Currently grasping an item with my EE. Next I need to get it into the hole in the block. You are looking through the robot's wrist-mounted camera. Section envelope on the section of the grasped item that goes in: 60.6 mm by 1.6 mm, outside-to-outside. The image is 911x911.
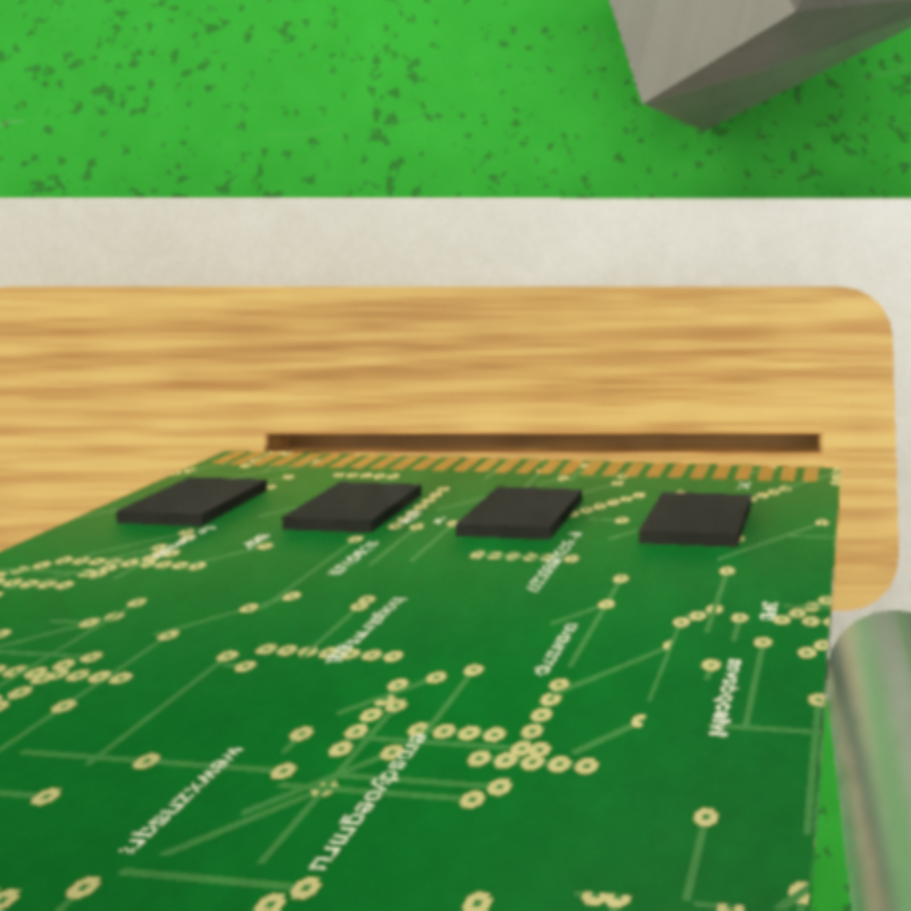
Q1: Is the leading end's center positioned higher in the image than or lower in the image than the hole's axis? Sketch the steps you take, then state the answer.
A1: Leading end at [520, 466], hole at [544, 443]
Gap along the axis ≈ 13.2 mm
Pushed straight in, it lands at [552, 453]
Its miss has a component of 10.5 px down in the image
Scale that way ≈ 9.43 px/mm
Offset = 10.5 / 9.43 = 1.1 mm
Answer: Lower
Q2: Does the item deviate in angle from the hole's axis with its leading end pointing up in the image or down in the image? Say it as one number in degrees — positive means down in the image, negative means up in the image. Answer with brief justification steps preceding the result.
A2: Leading end at [520, 466]
30 mm back along its center line: [330, 633]
If it were straight, that would be at [392, 516]
The difference has a component of 120.9 px down in the image
At about 17.37 px/mm, that's 120.9 / 17.37 = 7.0 mm
Its tail end leans asin(7.0 / 30) = 13° that way, so its leading end points up in the image
Answer: -13
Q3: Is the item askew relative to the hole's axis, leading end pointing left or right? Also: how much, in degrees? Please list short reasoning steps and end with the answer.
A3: Leading end at [520, 466]
30 mm back along its center line: [330, 633]
If it were straight, that would be at [392, 516]
The difference has a component of 59.9 px left
At about 16.36 px/mm, that's 59.9 / 16.36 = 3.7 mm
Its tail end leans asin(3.7 / 30) = 7° that way, so its leading end points right
Answer: Right, 7°
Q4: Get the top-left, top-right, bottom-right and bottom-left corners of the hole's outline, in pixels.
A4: [272, 433], [815, 433], [815, 452], [271, 452]
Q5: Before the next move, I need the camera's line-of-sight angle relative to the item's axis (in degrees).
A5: 29°
